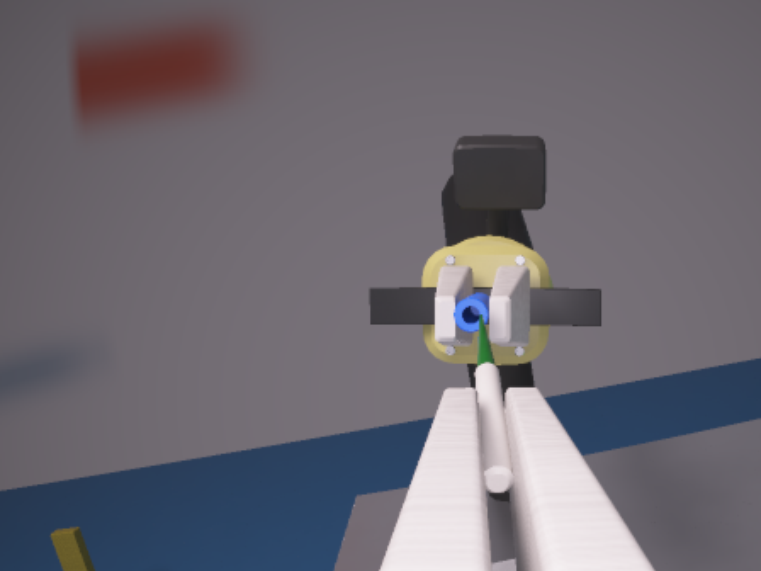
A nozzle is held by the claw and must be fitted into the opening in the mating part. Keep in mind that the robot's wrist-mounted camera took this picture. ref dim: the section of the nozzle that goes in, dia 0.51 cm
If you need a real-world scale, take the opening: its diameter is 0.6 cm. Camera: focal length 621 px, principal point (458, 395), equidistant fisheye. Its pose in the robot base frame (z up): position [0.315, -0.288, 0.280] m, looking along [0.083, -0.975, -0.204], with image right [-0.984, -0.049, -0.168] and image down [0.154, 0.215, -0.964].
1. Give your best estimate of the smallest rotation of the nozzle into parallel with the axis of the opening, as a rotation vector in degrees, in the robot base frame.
[16, -1, -2]
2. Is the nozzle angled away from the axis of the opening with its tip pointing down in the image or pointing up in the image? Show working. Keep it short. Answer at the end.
Tip at (481, 315)
50 mm back along its center line: (488, 386)
If it were straight, that would be at (469, 330)
The difference has a component of 56.8 px down in the image
At about 4.22 px/mm, that's 56.8 / 4.22 = 13.5 mm
Its back end leans asin(13.5 / 50) = 16° that way, so its tip points up in the image
So: up
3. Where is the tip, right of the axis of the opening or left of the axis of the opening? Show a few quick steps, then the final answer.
Tip at (481, 315), opening at (471, 315)
Gap along the axis ≈ 11.2 mm
Pushed straight in, it lands at (483, 313)
Its miss has a component of 12.0 px right
Scale that way ≈ 3.03 px/mm
Offset = 12.0 / 3.03 = 4.0 mm
So: right
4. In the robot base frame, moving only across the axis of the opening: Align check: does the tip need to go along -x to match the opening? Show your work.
Move right ≈ -4.0 mm, along [-0.99, 0.04, -0.17]
Move down in the image ≈ 0.6 mm, along [0.17, 0.02, -0.99]
x: -4.0 × -0.99 + 0.6 × 0.17 = 4.1 mm
So: no
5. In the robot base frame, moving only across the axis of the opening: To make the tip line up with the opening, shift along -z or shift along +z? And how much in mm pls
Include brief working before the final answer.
Move right ≈ -4.0 mm, along [-0.99, 0.04, -0.17]
Move down in the image ≈ 0.6 mm, along [0.17, 0.02, -0.99]
z: -4.0 × -0.17 + 0.6 × -0.99 = 0.1 mm
So: 0.1 mm +z
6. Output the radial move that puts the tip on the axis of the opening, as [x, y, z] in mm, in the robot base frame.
[4.0, -0.2, 0.1]
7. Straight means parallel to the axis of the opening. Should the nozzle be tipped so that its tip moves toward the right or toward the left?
Its tip should move toward the right.
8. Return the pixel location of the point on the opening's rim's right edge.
(480, 315)
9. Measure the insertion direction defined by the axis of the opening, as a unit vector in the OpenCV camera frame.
[0.09, -0.20, 0.98]
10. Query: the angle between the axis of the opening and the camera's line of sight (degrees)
6
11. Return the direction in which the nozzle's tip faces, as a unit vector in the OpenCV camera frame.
[0.00, -0.45, 0.89]
